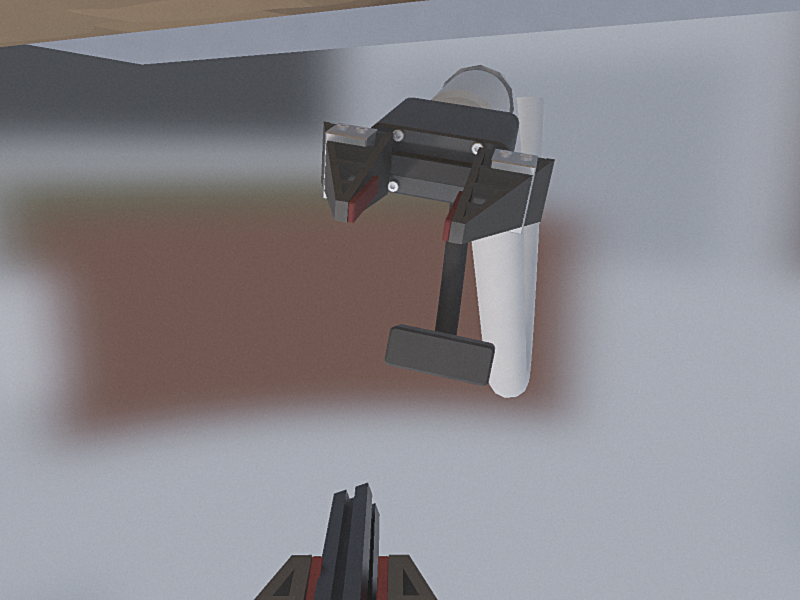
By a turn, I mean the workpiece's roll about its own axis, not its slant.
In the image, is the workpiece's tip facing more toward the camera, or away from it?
Away

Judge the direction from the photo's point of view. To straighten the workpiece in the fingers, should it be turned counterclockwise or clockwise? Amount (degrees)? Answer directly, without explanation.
18° clockwise

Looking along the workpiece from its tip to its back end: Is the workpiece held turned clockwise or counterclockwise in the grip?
Clockwise
